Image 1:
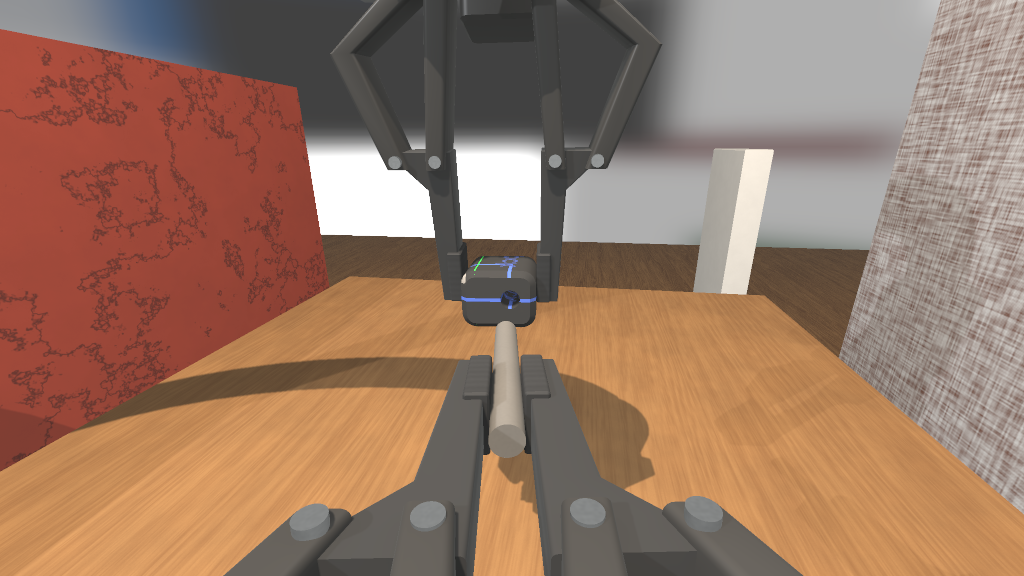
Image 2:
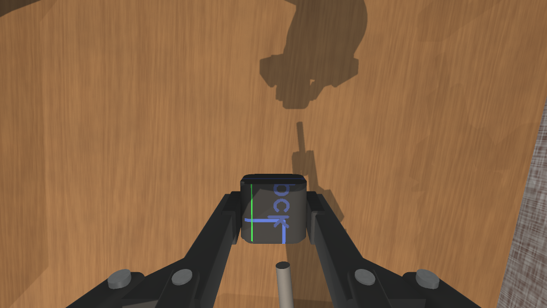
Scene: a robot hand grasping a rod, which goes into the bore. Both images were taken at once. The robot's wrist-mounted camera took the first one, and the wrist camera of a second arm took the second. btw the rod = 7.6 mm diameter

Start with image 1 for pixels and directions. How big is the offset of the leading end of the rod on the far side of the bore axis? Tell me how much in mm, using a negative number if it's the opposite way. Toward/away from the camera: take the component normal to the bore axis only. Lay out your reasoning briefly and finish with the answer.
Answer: Image 1: leading end at [505, 331], bore at [510, 299]
Image 2: leading end at [282, 265], bore at [283, 234]
Let g be the gap along the axis, d the offset away from image 1's camera, and s the offset to the right in image 1
s ≈ 1.2 mm
In image 1 it looks 11.4 mm out along the axis: 0.34 g + 0.94 d - 0.01 s = 11.4
In image 2 it looks 15.3 mm out along the axis: 0.9 g - 0.42 d - 0.12 s = 15.3
Solving: g = 19.5 mm, d = 5.1 mm
=> 5.1
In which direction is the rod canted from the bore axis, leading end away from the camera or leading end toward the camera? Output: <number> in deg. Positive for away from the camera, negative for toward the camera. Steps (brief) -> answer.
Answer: Leading end at [505, 331]
50 mm back along its center line: [506, 398]
If it were straight, that would be at [487, 412]
The difference has a component of 17.1 px toward the camera
At about 3.5 px/mm, that's 17.1 / 3.5 = 4.9 mm
Its rear end leans asin(4.9 / 50) = 6° that way, so its leading end points away from the camera
=> 6
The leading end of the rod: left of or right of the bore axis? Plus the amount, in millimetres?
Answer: Right, 1.2 mm
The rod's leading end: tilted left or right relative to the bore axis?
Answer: Left
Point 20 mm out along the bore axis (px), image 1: [505, 318]
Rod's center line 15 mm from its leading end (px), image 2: [285, 292]
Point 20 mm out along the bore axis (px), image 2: [283, 272]
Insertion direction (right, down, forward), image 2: [0.00, -1.00, -0.10]
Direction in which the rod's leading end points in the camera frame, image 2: [-0.10, -1.00, -0.02]
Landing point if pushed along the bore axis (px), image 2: [282, 229]
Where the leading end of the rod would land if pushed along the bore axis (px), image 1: [510, 311]
